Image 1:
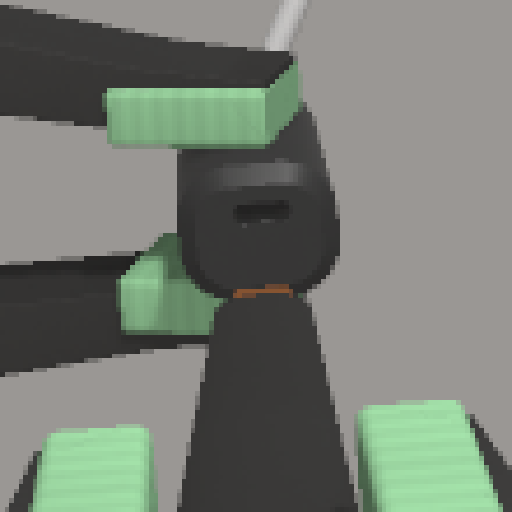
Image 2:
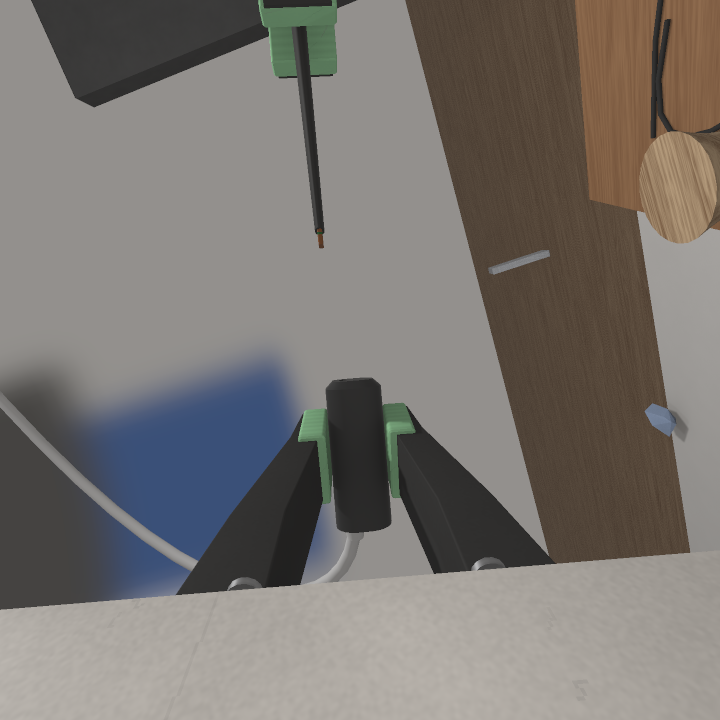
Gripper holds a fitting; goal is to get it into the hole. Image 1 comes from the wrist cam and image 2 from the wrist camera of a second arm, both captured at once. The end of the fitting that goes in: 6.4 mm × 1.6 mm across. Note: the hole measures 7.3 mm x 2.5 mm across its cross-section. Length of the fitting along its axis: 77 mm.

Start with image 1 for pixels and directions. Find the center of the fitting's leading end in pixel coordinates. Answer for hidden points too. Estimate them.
(262, 294)
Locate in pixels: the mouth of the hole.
(262, 212)
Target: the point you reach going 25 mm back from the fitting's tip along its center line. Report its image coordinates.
(263, 372)
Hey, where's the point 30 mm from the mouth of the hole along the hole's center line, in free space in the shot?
(271, 284)
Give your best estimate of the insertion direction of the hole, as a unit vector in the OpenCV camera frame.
[0.00, -0.26, 0.97]
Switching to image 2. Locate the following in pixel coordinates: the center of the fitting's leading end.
(321, 246)
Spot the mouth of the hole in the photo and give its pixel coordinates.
(342, 380)
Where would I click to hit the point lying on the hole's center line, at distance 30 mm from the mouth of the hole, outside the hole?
(335, 290)
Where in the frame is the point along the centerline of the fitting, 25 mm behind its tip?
(313, 169)
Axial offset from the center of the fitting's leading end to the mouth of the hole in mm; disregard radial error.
45 mm
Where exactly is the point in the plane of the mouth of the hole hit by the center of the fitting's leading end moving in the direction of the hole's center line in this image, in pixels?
(332, 381)
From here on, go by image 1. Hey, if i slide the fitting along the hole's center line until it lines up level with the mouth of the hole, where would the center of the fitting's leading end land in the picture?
(249, 186)
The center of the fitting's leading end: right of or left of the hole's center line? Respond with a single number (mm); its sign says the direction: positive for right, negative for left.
-1
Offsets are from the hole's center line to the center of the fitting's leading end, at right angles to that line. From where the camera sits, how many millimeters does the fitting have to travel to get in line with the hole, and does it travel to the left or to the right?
1 mm, to the right
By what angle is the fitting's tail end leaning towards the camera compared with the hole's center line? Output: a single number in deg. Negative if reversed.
1
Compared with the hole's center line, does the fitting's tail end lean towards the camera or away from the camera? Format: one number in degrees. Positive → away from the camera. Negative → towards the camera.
-1
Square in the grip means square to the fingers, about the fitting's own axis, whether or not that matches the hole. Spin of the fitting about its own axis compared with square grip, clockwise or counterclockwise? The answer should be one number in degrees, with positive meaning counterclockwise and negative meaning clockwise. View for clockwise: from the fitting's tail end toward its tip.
0
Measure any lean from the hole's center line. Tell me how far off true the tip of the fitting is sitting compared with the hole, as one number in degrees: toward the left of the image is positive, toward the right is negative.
-2°
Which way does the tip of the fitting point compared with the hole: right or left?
Right
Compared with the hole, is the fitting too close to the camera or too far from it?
Too close
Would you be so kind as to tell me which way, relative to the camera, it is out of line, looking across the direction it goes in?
Toward the camera
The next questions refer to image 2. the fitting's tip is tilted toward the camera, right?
no
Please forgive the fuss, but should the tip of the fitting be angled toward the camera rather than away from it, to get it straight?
Yes
